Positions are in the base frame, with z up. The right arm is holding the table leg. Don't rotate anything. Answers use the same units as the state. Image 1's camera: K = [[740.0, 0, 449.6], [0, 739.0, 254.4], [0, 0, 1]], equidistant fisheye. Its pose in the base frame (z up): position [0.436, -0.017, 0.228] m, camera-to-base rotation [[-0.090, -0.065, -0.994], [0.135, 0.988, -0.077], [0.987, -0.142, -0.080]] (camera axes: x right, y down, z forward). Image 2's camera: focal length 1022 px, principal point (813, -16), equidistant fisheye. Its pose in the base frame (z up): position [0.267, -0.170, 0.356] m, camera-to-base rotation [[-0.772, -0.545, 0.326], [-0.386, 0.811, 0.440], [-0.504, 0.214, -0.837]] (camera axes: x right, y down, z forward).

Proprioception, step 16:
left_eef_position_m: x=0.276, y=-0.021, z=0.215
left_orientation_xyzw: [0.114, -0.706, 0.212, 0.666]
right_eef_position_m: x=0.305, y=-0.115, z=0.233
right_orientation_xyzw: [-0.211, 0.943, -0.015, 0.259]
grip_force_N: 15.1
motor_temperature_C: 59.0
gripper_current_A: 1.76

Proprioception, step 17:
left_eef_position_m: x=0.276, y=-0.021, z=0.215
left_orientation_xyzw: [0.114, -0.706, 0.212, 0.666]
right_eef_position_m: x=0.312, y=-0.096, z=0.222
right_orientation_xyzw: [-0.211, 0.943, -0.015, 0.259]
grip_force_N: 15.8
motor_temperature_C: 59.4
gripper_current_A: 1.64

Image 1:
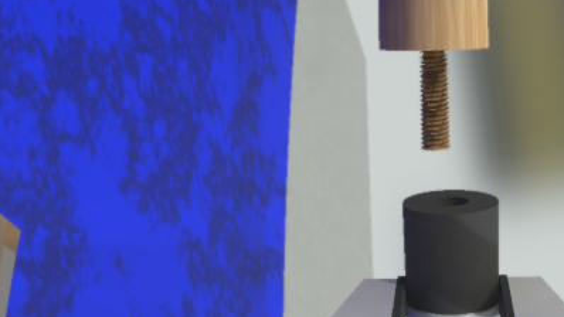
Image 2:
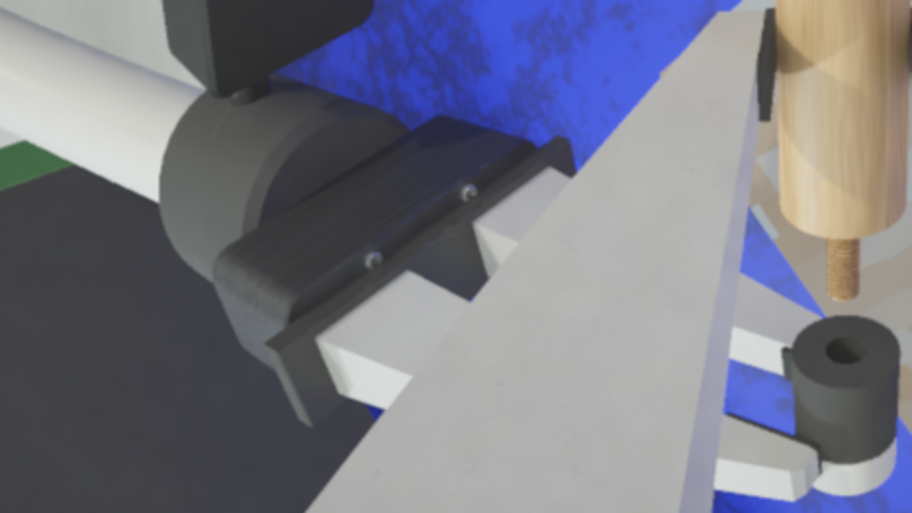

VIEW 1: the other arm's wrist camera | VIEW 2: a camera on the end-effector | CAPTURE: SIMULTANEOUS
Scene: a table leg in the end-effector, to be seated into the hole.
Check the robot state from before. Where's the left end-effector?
x=0.276, y=-0.021, z=0.215
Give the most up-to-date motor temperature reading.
59.4 C
